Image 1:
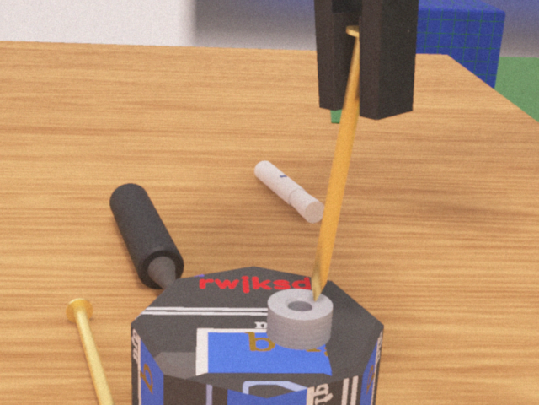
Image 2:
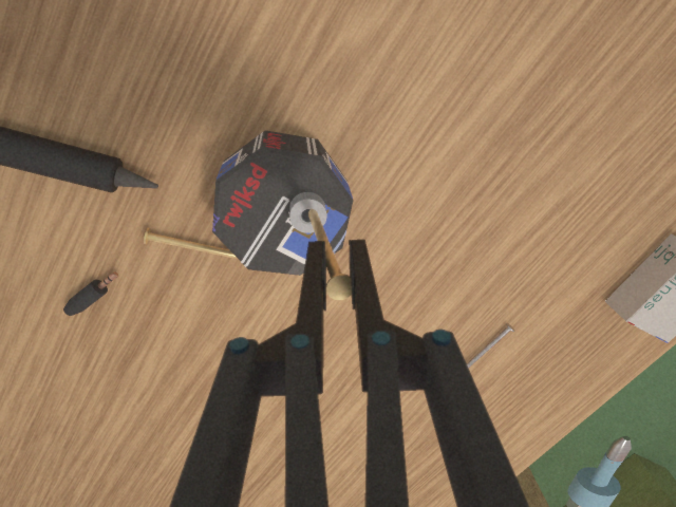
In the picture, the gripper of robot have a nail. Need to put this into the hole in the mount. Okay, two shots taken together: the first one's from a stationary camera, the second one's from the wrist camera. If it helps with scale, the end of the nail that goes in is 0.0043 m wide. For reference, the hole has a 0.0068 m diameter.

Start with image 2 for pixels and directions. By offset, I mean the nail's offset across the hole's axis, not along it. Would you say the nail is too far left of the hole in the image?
No
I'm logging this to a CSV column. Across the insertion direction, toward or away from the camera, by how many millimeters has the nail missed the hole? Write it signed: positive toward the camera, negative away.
4
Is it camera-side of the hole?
Yes.
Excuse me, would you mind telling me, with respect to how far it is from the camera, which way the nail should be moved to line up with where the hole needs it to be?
Farther from the camera
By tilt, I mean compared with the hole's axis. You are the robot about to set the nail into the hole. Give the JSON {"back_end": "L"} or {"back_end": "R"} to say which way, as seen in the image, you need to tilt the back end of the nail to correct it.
{"back_end": "L"}
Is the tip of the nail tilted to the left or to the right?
The tip is tilted to the left.
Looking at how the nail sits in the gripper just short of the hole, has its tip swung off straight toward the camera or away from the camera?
Its tip has swung 3° away from the camera.
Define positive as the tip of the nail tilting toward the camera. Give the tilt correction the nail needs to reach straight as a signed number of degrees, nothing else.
3
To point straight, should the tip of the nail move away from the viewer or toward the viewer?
toward
